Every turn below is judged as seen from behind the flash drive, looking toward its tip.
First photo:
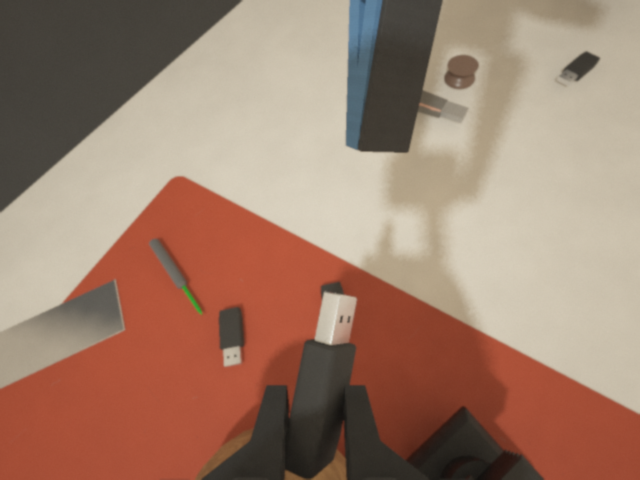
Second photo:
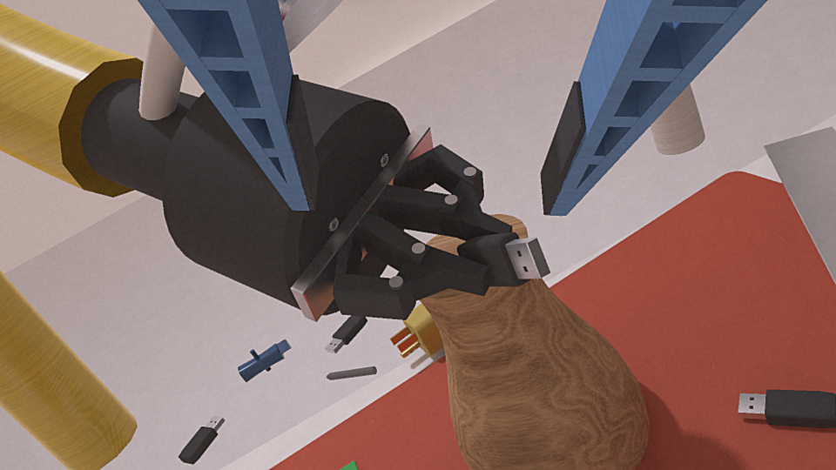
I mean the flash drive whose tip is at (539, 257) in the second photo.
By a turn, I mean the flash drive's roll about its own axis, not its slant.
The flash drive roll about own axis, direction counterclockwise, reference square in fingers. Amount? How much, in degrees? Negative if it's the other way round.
25.2
